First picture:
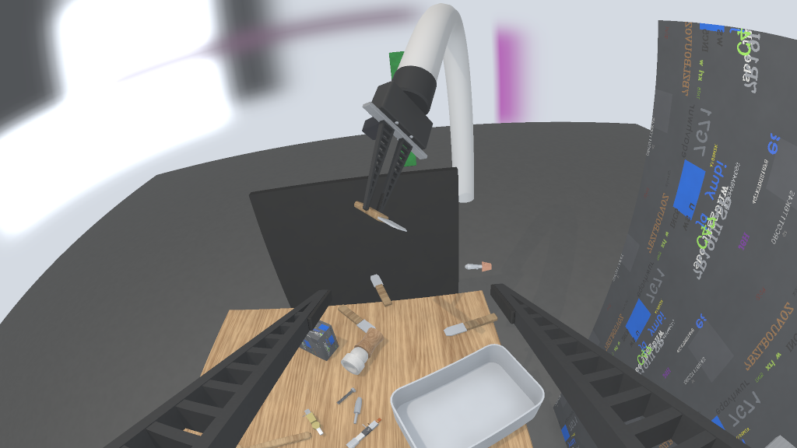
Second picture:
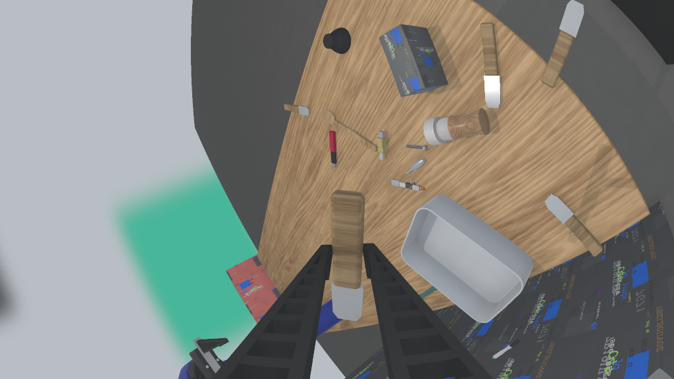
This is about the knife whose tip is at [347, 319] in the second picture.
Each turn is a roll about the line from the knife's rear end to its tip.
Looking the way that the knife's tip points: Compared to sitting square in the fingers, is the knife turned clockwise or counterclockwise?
clockwise
